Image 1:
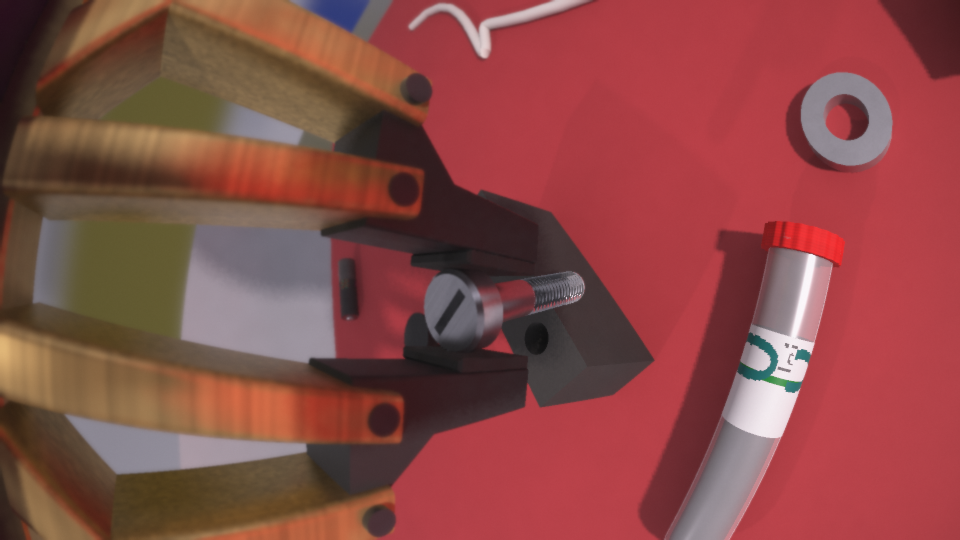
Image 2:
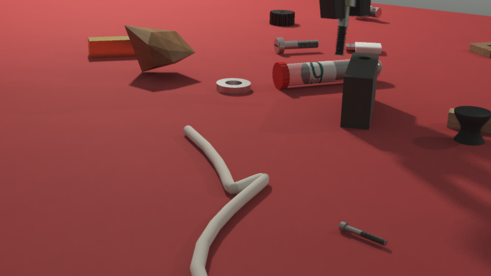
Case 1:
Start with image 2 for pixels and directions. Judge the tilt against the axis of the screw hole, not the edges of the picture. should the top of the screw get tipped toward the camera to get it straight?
yes

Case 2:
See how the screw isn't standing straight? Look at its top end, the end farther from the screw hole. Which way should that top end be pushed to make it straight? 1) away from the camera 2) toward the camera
2

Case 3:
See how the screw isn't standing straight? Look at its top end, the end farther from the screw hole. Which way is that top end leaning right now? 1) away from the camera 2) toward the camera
1

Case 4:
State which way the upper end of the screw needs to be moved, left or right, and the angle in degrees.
Left, 3 degrees

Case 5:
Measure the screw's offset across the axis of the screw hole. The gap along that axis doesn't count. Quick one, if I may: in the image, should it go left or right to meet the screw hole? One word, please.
right
